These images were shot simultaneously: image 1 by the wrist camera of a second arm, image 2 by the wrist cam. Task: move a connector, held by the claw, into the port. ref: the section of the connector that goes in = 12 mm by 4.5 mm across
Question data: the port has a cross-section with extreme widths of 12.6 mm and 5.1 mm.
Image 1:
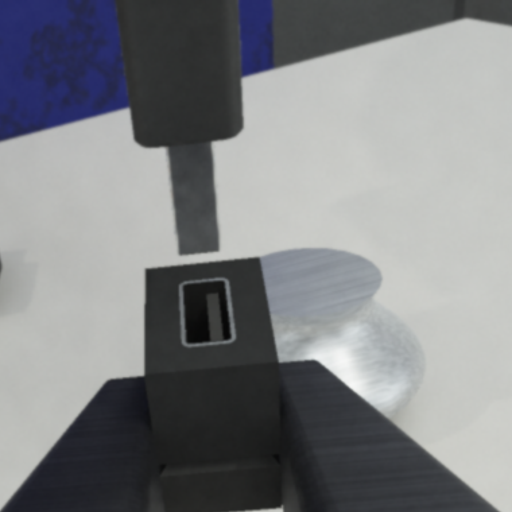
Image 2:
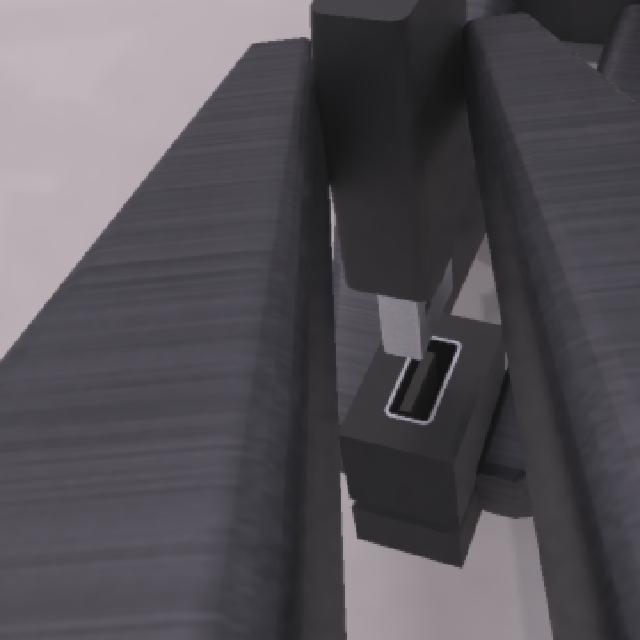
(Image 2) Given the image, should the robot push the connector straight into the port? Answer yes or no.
Yes. It's lined up and straight, so slide it straight in.

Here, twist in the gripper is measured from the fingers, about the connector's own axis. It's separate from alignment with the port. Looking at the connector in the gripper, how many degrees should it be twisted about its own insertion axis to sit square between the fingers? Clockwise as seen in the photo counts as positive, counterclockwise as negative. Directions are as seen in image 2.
-23°
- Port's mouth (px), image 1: (206, 311)
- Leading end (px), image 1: (197, 226)
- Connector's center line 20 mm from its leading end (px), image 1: (178, 16)
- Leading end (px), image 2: (419, 319)
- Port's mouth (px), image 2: (424, 378)
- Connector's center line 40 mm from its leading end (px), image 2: (390, 20)
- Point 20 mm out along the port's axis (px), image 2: (412, 259)
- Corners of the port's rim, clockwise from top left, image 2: (420, 336), (459, 344), (427, 422), (387, 413)
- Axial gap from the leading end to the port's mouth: 10 mm
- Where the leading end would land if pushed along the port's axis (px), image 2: (425, 378)
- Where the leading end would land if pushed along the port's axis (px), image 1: (204, 311)

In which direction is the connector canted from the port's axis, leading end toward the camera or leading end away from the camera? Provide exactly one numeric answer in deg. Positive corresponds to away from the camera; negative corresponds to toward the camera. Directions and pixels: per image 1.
0
